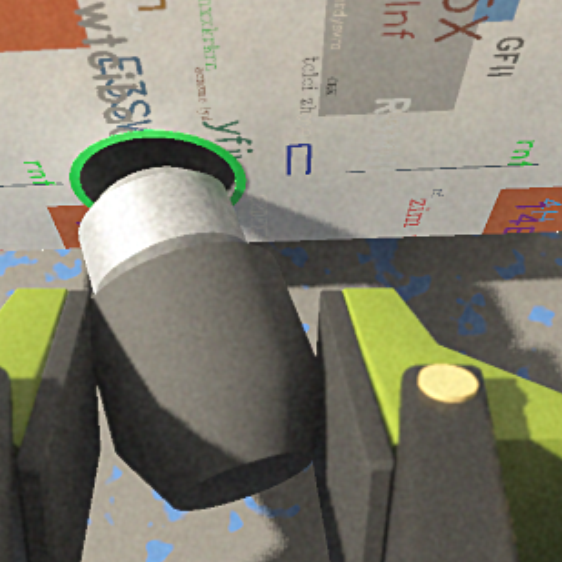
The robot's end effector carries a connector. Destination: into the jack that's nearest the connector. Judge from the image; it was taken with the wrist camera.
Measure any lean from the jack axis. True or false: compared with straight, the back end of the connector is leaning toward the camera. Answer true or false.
true

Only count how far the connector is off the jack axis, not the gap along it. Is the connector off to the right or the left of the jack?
It's off to the left.

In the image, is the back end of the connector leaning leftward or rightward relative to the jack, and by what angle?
Rightward, 18°

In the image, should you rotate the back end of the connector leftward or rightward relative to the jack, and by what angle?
Leftward, 18°
